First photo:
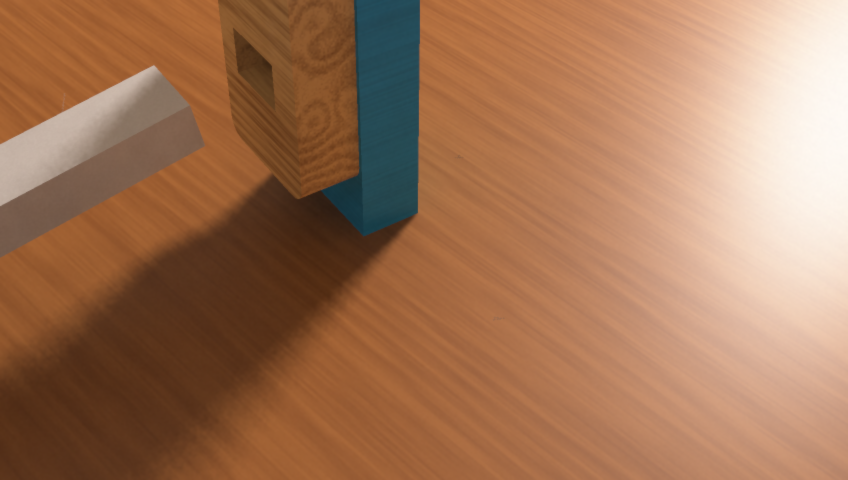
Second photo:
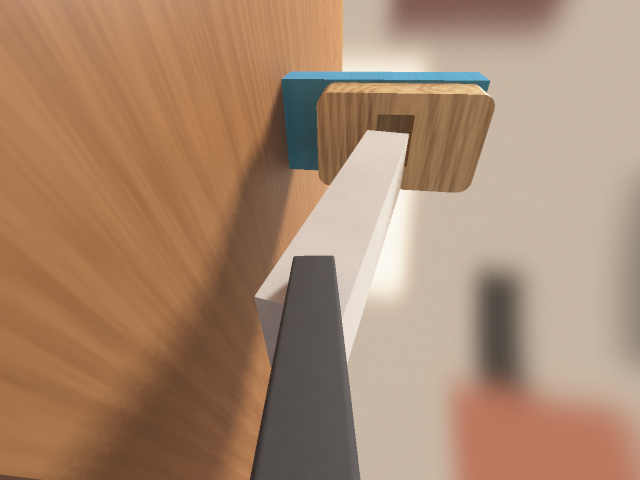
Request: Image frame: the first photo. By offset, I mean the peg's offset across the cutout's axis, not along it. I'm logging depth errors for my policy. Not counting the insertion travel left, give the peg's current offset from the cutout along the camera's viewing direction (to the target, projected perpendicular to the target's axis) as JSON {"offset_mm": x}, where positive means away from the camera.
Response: {"offset_mm": 4.0}
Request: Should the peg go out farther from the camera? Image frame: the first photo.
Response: No
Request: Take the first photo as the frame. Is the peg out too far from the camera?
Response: Yes
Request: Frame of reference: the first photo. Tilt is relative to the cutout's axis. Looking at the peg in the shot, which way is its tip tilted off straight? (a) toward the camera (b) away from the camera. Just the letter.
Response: a
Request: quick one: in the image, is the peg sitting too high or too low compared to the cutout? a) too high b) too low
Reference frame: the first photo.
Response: b
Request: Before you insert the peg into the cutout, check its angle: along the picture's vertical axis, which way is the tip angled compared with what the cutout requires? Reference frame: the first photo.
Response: Up
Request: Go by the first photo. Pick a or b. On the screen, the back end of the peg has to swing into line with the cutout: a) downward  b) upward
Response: b
